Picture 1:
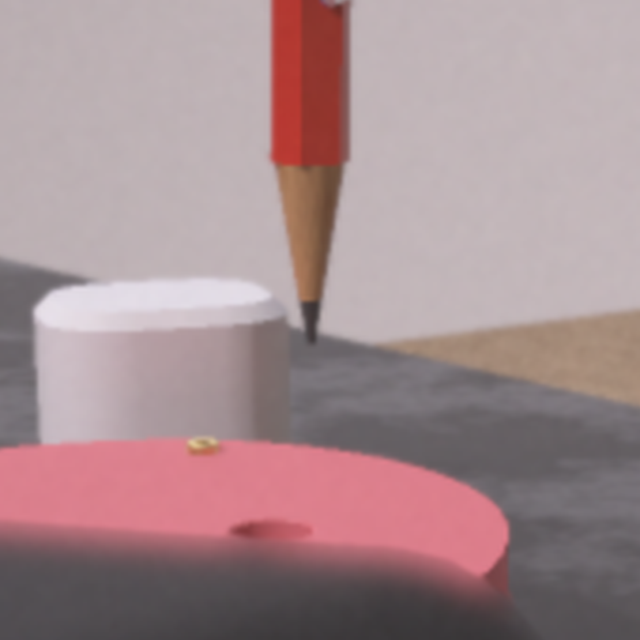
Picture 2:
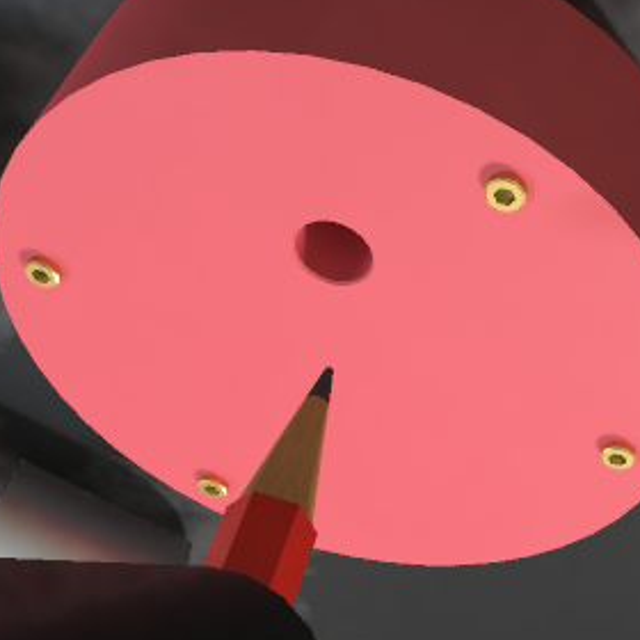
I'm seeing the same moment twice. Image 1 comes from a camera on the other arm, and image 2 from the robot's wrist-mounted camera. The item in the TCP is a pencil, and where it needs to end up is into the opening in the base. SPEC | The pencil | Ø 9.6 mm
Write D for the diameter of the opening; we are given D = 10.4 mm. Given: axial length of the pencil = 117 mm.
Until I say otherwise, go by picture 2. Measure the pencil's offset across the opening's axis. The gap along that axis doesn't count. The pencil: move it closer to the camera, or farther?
Farther
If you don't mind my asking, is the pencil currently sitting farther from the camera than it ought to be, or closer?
closer
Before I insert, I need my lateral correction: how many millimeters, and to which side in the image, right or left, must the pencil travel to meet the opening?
5 mm, left
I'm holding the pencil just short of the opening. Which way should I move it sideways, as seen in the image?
Left.
